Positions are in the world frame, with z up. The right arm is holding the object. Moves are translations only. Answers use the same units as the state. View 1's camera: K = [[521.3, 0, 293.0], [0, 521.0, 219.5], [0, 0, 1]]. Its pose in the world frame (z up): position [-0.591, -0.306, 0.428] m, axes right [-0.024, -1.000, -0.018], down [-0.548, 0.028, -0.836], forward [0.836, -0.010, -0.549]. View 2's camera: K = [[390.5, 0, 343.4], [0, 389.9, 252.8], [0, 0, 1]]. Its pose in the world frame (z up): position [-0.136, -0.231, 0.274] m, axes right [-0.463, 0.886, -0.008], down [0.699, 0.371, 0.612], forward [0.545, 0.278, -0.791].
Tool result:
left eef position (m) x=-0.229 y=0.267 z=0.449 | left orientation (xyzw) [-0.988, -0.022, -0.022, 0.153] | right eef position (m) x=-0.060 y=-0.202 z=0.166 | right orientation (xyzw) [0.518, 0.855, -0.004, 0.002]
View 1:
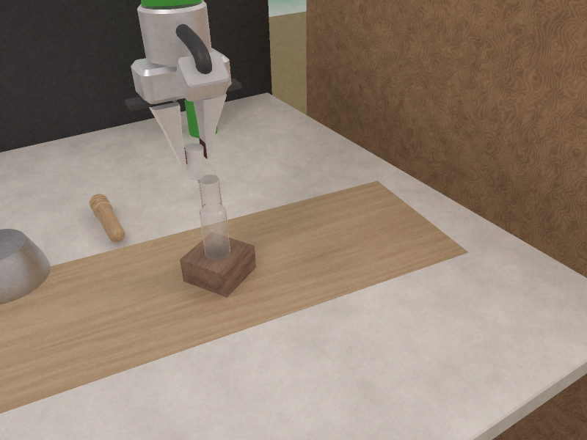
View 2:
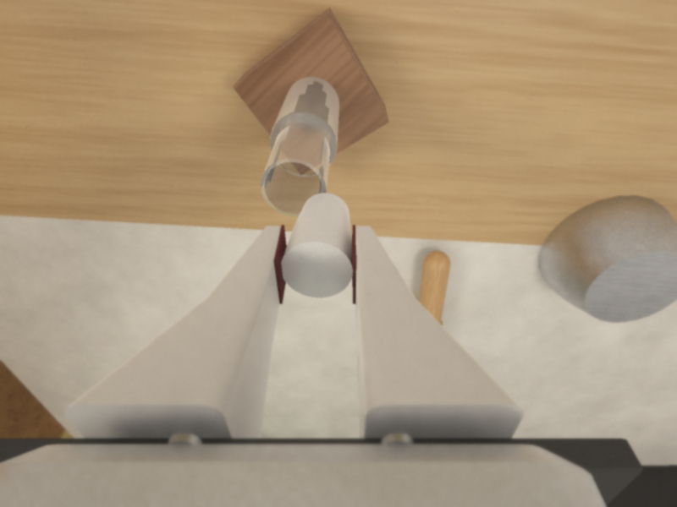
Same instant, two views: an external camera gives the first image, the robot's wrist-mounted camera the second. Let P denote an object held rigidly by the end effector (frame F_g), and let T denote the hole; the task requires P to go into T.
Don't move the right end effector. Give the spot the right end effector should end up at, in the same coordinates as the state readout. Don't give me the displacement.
x=-0.060 y=-0.202 z=0.166
